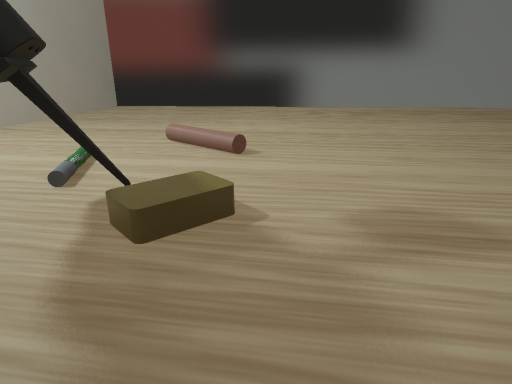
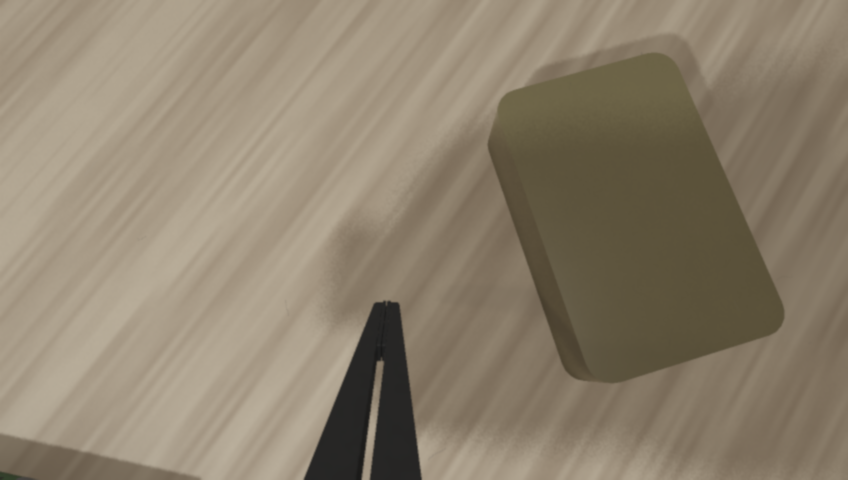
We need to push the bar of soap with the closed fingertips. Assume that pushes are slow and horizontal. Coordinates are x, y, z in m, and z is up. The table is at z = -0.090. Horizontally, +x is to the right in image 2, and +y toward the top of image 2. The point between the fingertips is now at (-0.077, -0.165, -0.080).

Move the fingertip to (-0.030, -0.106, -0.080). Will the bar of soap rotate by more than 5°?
Yes.

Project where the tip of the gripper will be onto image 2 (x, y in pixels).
(546, 110)

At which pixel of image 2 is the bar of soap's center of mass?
(619, 218)

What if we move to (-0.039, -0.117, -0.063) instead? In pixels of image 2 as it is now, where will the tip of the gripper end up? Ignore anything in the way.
(528, 118)

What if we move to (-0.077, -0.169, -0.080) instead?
(386, 324)

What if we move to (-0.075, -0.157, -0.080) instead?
(396, 279)
